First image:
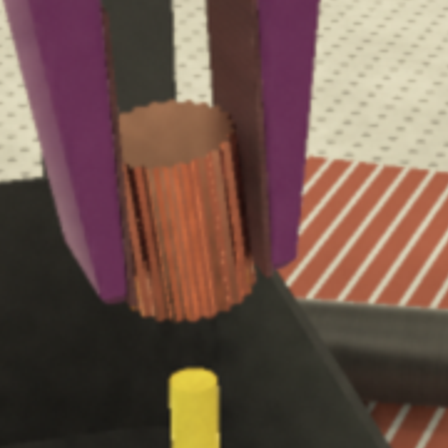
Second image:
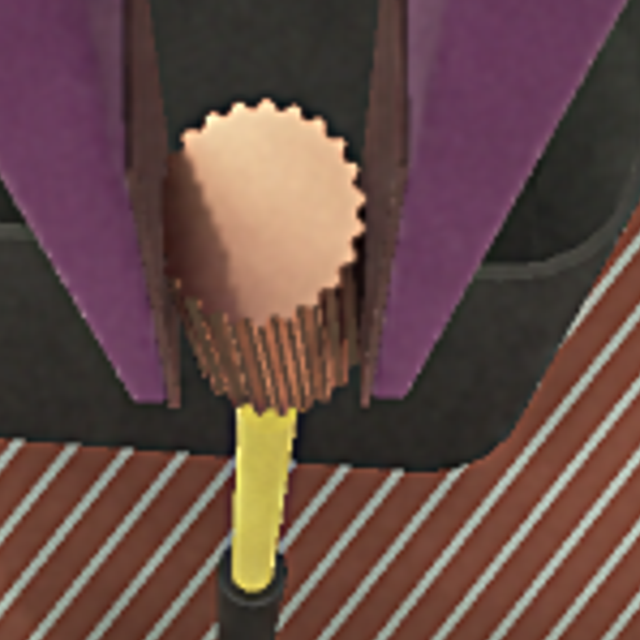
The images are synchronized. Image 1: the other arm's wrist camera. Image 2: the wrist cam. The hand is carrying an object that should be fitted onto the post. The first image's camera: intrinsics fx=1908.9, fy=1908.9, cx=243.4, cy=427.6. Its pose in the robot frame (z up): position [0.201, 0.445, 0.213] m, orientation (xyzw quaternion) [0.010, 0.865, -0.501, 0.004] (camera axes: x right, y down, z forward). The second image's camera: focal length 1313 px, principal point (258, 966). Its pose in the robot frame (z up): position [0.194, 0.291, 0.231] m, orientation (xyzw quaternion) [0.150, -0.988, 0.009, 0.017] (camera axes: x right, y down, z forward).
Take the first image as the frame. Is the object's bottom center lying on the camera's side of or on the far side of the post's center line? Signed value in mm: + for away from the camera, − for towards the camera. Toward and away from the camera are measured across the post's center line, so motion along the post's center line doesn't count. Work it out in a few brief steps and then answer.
The first image: bottom at (189, 284), post at (193, 380)
The second image: bottom at (278, 325), post at (268, 405)
Let g be the gap along the axis, d the offset away from the first image's camera, and s the offset to the right in the first image
s ≈ -0.1 mm
In the first image it looks 11.9 mm out along the axis: 0.88 g + 0.47 d = 11.9
In the second image it looks 6.8 mm out along the axis: 0.41 g + 0.9 d - 0.16 s = 6.8
Solving: g = 12.6 mm, d = 1.8 mm
So: 1.8

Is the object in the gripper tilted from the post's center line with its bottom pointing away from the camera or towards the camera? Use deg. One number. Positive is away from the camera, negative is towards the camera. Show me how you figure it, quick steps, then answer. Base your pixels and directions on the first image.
If it were straight, the object would be seen about 65° from end-on
It's seen about 57° from end-on
Its tail end leans 65 - 57 = 8° towards the camera, so its bottom points away from the camera
So: 8

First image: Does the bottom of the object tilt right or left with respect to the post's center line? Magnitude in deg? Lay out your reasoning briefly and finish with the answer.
Bottom at (189, 284)
20 mm back along its center line: (167, 141)
If it were straight, that would be at (184, 131)
The difference has a component of 17.2 px left
At about 8.5 px/mm, that's 17.2 / 8.5 = 2.0 mm
Its tail end leans asin(2.0 / 20) = 6° that way, so its bottom points right
So: Right, 6°
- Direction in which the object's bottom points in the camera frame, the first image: [0.11, 0.79, 0.60]
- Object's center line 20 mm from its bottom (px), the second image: (257, 221)
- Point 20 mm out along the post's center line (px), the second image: (278, 303)
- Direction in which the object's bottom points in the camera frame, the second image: [0.10, -0.08, 0.99]
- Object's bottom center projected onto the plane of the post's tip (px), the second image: (272, 387)
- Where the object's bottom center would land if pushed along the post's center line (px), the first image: (192, 373)

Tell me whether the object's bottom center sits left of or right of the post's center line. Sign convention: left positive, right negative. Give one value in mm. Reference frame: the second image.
-0.2

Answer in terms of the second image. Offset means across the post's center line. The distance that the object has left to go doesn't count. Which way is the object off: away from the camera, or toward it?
away

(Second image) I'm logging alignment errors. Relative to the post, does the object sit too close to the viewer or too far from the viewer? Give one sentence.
It sits too far from the viewer.
